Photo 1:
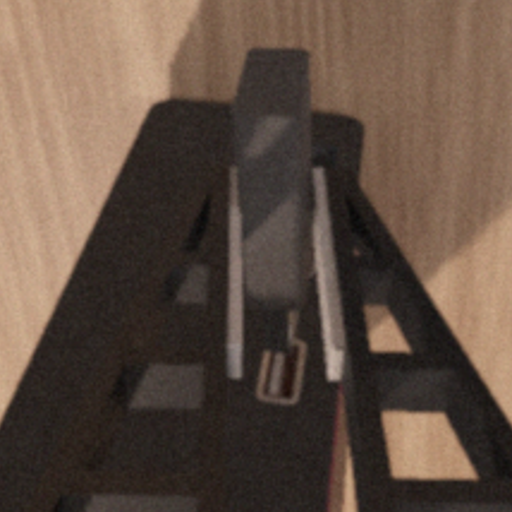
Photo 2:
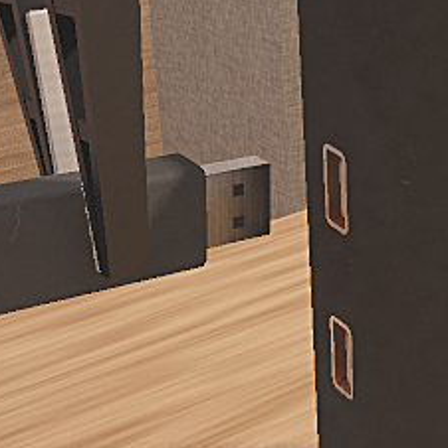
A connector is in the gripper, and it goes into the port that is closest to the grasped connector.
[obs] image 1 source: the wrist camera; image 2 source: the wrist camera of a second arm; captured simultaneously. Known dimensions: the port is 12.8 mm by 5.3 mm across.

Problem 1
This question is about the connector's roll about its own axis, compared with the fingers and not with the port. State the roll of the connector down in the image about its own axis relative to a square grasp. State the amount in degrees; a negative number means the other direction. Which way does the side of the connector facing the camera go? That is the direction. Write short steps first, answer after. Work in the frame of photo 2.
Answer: Across its tip, its midline runs from [263, 158] to [263, 230]
Square in the fingers, that would run from [260, 157] to [266, 231]
So it's rolled about 9° down in the image
Answer: 9
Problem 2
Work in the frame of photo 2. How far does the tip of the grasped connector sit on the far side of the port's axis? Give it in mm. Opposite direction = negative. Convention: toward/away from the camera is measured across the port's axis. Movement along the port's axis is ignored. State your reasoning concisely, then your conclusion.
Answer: Photo 2: tip at [263, 194], port at [335, 189]
Photo 1: tip at [282, 325], port at [282, 369]
Let g be the gap along the axis, d the offset away from photo 2's camera, and s the offset downward in photo 2
s ≈ -2.0 mm
In photo 2 it looks 11.0 mm out along the axis: 0.89 g + 0.45 d = 11.0
In photo 1 it looks -0.2 mm across the axis (right is positive): 0.94 d - 0.35 s = -0.2
Solving: g = 12.8 mm, d = -1.0 mm
Answer: -1.0
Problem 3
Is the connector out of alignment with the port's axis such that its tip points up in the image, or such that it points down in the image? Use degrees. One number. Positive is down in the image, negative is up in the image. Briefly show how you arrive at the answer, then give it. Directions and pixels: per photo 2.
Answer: Tip at [263, 194]
30 mm back along its center line: [78, 233]
If it were straight, that would be at [74, 242]
The difference has a component of 8.0 px up in the image
At about 7.0 px/mm, that's 8.0 / 7.0 = 1.1 mm
Its tail end leans asin(1.1 / 30) = 2° that way, so its tip points down in the image
Answer: 2
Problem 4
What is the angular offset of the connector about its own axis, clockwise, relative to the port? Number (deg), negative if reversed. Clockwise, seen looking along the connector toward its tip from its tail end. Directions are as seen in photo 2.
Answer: -1
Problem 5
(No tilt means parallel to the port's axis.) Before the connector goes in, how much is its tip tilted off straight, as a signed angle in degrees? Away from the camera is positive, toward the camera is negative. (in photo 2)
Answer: +4°
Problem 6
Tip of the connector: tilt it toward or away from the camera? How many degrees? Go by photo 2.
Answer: Toward, 4°
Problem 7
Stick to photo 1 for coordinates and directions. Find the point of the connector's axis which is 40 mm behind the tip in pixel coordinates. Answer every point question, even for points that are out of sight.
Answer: [274, 128]
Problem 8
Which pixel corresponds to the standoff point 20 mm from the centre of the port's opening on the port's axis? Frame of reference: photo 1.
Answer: [285, 283]
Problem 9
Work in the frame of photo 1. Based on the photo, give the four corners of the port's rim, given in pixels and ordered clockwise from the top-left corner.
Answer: [272, 340], [301, 344], [292, 400], [261, 396]
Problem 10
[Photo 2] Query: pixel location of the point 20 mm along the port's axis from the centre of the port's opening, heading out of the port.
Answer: [222, 218]
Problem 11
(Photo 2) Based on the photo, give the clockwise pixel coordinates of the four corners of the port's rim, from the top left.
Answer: [326, 147], [342, 157], [345, 230], [328, 219]
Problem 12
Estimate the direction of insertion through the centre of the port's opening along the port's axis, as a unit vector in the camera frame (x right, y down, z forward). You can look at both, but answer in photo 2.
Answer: [0.80, -0.23, 0.55]
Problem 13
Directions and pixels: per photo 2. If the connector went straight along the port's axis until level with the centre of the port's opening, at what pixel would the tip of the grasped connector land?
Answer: [335, 176]
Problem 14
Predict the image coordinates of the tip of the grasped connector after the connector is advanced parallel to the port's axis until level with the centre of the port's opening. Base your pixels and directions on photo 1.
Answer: [280, 379]
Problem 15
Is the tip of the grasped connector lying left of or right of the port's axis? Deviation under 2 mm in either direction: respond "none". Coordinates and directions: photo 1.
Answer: none
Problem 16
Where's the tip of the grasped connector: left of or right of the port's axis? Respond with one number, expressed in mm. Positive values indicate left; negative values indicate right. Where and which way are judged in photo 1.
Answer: 0.2
